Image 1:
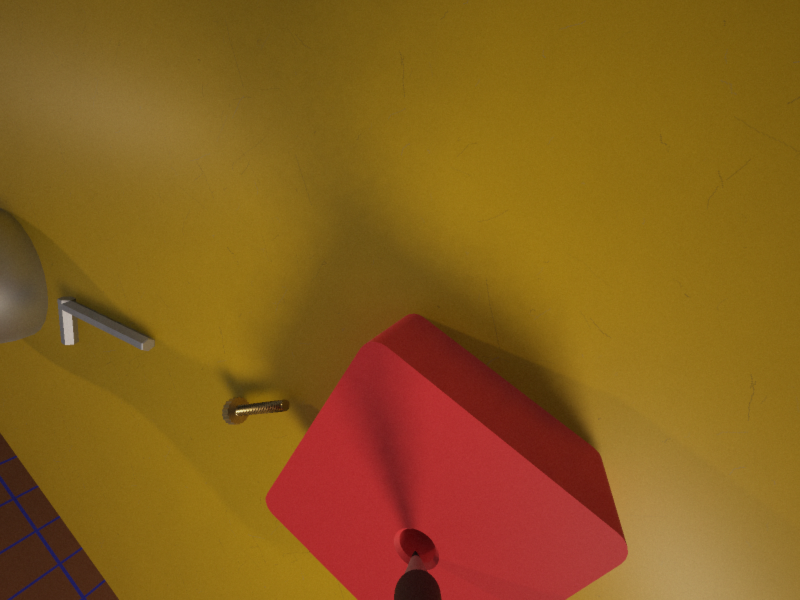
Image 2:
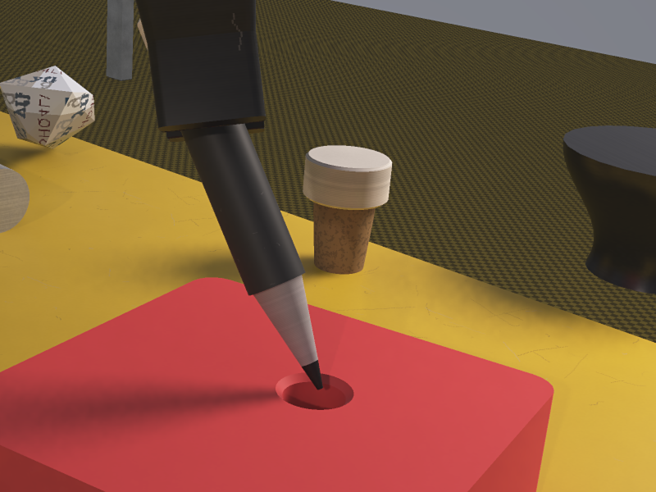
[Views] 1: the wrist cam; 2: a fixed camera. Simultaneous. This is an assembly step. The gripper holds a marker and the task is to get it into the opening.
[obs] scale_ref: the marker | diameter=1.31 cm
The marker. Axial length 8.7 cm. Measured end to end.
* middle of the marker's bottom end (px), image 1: [415, 553]
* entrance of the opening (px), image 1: [415, 549]
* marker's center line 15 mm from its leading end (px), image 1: [416, 577]
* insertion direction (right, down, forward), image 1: [0.36, -0.20, 0.91]
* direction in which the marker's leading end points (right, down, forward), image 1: [0.02, 0.23, 0.97]
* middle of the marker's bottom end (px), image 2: [320, 388]
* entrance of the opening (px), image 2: [314, 390]
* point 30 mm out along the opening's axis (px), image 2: [326, 259]
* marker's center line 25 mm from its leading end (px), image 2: [275, 280]
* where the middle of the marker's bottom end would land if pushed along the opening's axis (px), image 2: [320, 390]
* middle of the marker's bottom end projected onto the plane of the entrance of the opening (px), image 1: [415, 551]
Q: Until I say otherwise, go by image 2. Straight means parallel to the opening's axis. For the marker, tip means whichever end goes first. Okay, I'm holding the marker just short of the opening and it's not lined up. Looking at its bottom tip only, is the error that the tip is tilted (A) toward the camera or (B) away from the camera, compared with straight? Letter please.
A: A
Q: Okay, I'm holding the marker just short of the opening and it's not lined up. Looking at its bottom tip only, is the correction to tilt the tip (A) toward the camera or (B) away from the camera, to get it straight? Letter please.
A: B
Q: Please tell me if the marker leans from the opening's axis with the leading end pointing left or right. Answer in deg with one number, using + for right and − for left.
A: +28
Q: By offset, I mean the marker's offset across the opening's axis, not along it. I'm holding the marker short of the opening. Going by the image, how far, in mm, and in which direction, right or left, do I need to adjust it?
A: 1.1 mm, left
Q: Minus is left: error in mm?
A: 1.1 mm
